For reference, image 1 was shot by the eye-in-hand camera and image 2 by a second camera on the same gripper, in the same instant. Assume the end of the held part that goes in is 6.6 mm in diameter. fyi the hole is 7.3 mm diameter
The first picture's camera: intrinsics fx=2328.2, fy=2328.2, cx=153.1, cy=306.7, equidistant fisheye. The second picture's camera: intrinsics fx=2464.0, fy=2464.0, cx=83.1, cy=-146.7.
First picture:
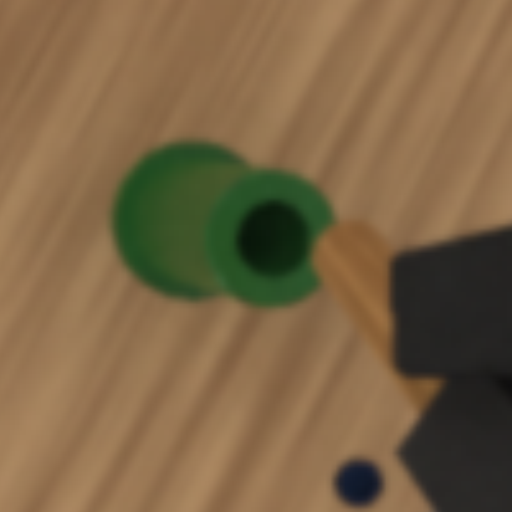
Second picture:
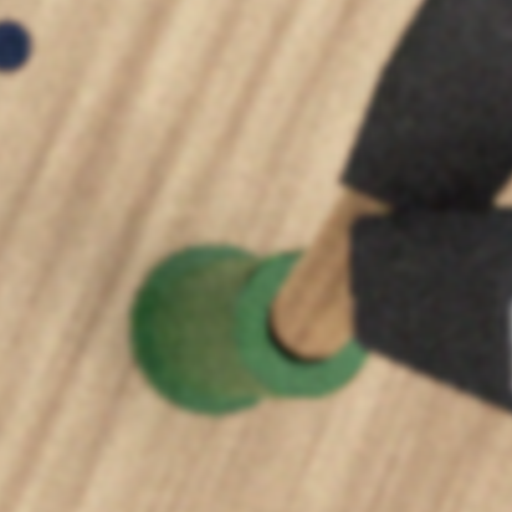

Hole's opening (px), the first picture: [273, 239]
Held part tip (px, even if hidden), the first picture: [346, 250]
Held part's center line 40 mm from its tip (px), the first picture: [506, 461]
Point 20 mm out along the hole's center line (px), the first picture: [337, 254]
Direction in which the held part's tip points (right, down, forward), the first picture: [-0.22, -0.41, 0.88]
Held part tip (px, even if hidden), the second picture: [310, 321]
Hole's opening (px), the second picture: [305, 324]
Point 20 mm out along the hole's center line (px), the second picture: [376, 320]
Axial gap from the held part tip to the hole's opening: 12 mm
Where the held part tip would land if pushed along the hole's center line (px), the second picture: [269, 323]
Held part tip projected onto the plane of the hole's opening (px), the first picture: [306, 241]
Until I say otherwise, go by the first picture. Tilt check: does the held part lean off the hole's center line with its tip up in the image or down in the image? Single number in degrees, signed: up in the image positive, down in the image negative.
18.3
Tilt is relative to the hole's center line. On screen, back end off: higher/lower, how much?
Lower, 18.3°
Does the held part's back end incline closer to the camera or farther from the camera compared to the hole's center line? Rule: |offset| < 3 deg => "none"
Farther
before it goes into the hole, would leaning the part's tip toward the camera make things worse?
yes
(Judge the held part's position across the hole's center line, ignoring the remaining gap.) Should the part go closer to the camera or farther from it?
Closer
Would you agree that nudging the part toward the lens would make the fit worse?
No
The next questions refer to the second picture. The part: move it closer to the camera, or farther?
Farther
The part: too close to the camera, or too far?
Too close
